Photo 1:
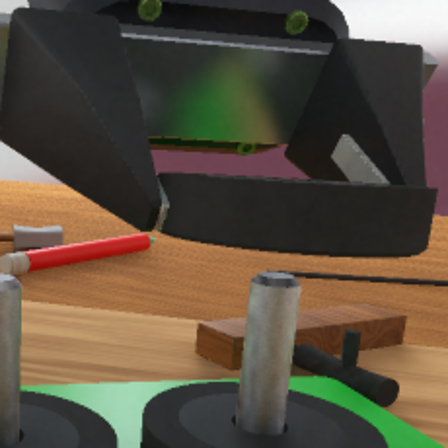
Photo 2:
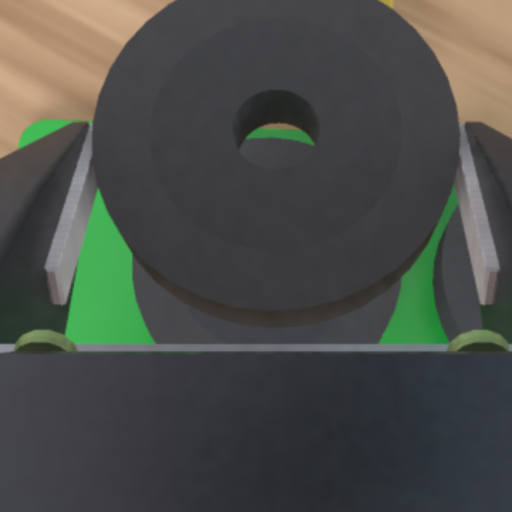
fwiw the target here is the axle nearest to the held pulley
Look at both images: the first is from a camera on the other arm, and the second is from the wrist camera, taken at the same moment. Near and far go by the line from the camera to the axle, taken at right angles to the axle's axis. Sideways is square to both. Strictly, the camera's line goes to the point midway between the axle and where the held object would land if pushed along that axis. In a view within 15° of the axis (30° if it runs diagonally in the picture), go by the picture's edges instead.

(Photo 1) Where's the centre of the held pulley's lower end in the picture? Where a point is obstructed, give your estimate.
(281, 238)
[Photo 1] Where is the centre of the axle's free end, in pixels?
(276, 275)
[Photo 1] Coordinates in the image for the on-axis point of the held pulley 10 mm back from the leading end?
(288, 182)
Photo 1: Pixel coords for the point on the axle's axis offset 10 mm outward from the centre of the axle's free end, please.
(282, 221)
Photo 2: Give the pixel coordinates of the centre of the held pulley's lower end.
(277, 160)
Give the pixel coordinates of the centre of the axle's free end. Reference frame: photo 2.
(268, 195)
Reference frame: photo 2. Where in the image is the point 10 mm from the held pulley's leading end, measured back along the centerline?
(276, 130)
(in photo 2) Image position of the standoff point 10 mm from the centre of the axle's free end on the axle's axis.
(268, 168)
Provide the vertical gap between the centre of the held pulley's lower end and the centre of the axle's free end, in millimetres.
7.3 mm
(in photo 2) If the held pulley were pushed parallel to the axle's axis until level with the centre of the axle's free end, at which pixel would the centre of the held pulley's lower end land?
(277, 180)
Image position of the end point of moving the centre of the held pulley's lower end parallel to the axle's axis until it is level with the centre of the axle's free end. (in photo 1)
(276, 277)
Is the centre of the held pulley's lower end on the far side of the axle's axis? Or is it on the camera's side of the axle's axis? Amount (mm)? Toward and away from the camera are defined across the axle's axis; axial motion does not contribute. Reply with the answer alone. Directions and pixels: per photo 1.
camera's side, 2.7 mm
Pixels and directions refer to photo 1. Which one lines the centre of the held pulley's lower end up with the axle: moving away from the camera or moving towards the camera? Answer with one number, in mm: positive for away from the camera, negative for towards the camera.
2.7
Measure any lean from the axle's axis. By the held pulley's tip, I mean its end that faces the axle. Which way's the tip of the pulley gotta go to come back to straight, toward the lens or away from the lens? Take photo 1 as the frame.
Away
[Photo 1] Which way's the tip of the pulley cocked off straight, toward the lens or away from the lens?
Toward
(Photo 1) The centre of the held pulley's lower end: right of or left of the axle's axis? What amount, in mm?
right, 0.2 mm
